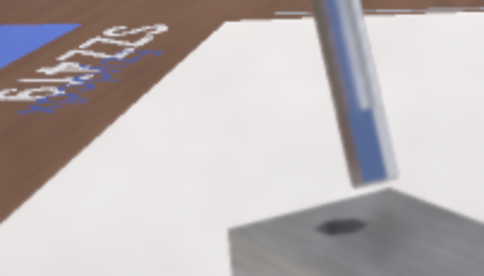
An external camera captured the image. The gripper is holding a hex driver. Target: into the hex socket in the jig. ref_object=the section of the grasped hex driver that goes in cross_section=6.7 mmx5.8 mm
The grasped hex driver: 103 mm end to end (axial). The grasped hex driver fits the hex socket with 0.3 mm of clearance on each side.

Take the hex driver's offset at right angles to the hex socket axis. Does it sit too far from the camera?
Yes.
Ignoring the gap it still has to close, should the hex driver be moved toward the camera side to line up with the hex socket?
Yes
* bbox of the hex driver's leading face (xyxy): [353, 178, 399, 189]
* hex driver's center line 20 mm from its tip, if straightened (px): (366, 38)
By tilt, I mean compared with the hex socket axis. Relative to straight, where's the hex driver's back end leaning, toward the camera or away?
It's leaning away from the camera.
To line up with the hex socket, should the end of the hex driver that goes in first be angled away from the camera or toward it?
away
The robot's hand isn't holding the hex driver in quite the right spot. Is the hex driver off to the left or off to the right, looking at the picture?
It's off to the right.
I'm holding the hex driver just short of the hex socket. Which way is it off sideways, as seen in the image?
Right.
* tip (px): (376, 184)
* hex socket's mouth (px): (341, 226)
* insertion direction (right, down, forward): [0.05, 0.98, 0.17]
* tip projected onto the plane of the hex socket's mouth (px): (378, 214)
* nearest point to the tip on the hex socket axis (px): (338, 196)
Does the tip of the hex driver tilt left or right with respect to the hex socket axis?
right
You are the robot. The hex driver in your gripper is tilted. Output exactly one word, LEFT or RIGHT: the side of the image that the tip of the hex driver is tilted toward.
RIGHT
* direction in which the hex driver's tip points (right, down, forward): [0.23, 0.96, -0.12]
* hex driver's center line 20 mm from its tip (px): (343, 40)
